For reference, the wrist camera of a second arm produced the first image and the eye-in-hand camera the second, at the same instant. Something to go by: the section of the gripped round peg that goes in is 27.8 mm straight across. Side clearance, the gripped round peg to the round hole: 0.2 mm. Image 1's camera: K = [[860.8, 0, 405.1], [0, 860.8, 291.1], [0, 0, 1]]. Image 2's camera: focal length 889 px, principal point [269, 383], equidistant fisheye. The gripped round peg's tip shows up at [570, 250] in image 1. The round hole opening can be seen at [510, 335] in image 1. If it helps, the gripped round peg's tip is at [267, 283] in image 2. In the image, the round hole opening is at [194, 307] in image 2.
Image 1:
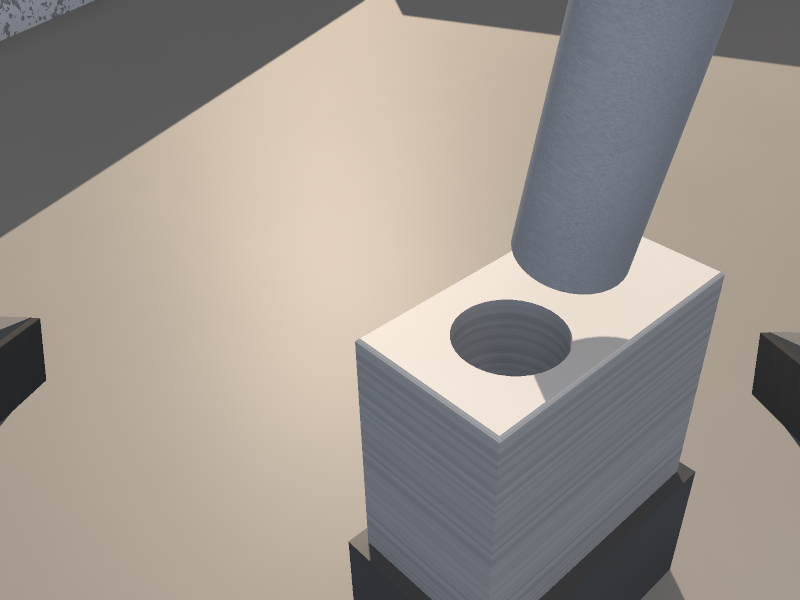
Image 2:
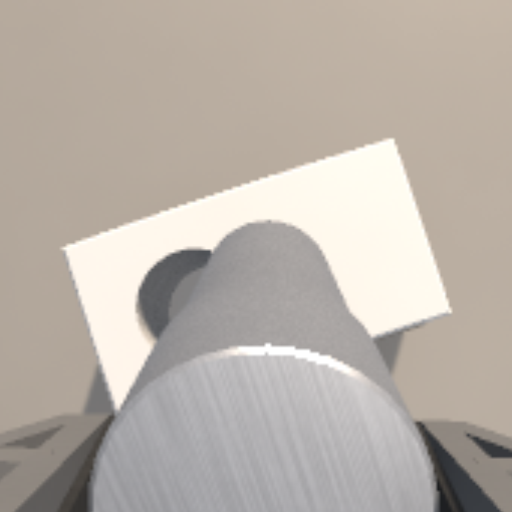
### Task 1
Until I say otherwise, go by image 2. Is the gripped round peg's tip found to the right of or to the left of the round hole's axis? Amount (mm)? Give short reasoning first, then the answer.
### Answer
Tip at [267, 283], round hole at [194, 307]
Gap along the axis ≈ 15.4 mm
Pushed straight in, it lands at [269, 286]
Its miss has a component of 74.9 px to the right
Scale that way ≈ 4.2 px/mm
Offset = 74.9 / 4.2 = 17.8 mm
Answer: Right, 17.8 mm
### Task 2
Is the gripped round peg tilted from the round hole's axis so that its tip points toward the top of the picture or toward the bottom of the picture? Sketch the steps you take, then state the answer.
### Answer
Tip at [267, 283]
50 mm back along its center line: [266, 331]
If it were straight, that would be at [260, 268]
The difference has a component of 63.4 px toward the bottom of the picture
At about 6.08 px/mm, that's 63.4 / 6.08 = 10.4 mm
Its rear end leans asin(10.4 / 50) = 12° that way, so its tip points toward the top of the picture
Answer: Up
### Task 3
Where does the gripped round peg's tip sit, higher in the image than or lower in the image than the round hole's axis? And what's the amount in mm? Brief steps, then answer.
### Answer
Tip at [267, 283], round hole at [194, 307]
Gap along the axis ≈ 15.4 mm
Pushed straight in, it lands at [269, 286]
Its miss has a component of 20.6 px toward the top of the picture
Scale that way ≈ 4.2 px/mm
Offset = 20.6 / 4.2 = 4.9 mm
Answer: Higher, 4.9 mm
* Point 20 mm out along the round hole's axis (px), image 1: [515, 263]
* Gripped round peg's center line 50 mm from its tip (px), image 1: [630, 60]
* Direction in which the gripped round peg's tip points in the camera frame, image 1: [-0.09, 0.69, 0.72]
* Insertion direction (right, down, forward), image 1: [0.02, 0.81, 0.59]
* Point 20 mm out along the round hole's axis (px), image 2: [184, 305]
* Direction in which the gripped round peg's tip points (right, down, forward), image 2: [0.00, -0.27, 0.96]
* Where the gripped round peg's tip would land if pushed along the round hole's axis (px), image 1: [564, 304]
